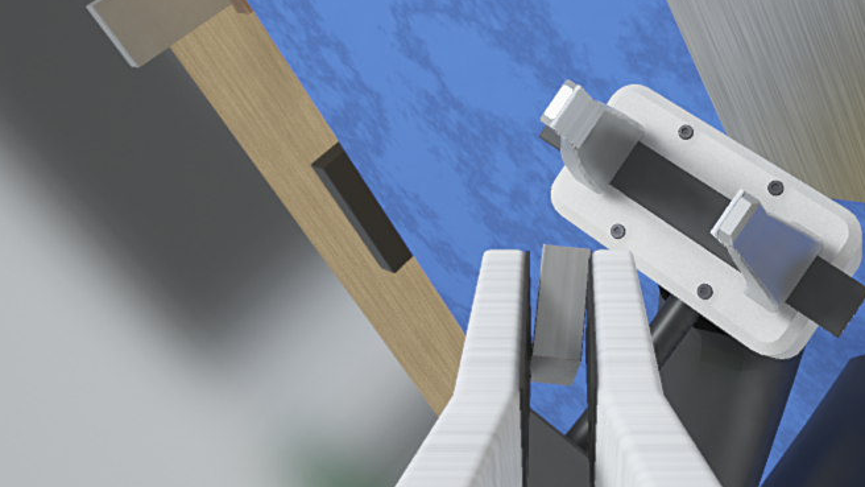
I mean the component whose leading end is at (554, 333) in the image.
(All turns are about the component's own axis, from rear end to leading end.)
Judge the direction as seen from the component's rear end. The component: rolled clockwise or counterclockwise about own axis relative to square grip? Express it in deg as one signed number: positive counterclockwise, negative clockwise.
-5
